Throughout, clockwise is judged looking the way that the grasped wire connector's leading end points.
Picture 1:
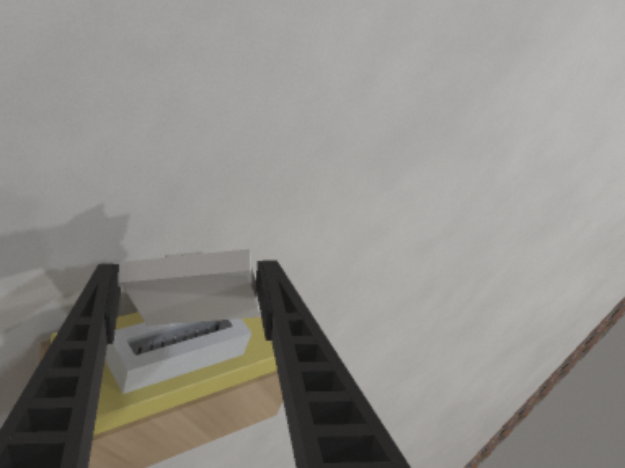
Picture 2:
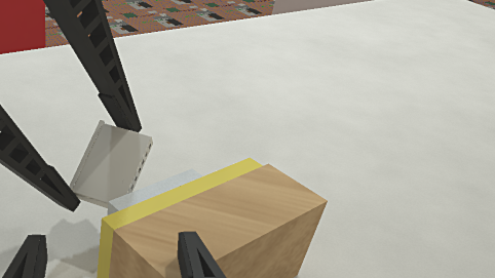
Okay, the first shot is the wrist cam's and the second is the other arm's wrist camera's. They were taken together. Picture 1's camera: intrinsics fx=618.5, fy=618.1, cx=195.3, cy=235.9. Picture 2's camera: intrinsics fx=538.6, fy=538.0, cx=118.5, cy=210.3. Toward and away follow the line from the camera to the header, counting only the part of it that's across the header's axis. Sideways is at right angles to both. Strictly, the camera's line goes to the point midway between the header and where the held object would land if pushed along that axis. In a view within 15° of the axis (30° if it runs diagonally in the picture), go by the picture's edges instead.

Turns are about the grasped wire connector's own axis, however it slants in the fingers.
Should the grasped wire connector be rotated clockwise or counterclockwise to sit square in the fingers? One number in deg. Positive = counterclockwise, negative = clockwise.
+4
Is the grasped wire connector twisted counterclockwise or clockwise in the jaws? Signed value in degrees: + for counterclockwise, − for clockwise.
-4
